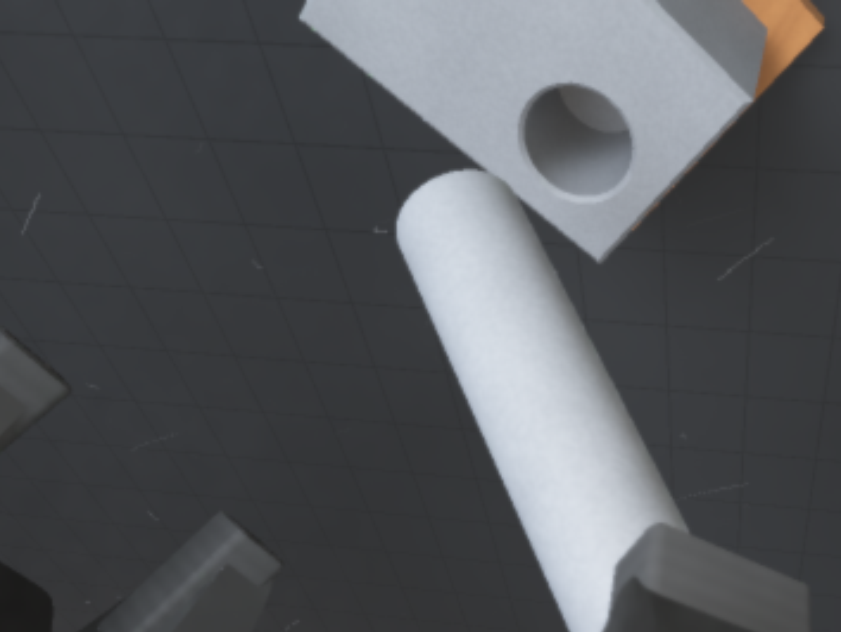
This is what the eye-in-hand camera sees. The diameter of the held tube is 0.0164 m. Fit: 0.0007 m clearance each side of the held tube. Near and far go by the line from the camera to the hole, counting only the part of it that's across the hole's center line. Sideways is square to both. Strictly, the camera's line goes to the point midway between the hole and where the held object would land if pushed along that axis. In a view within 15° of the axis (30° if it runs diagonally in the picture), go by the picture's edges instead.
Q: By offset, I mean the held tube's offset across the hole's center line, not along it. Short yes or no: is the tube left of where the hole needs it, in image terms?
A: Yes
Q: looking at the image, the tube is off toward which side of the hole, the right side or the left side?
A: the left side
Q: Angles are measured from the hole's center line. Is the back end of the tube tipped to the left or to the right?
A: right
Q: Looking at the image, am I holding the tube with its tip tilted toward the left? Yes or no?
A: Yes
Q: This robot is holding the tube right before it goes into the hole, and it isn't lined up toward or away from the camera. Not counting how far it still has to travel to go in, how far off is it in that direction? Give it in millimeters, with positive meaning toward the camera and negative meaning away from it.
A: +2.7 mm
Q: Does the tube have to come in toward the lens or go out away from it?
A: out
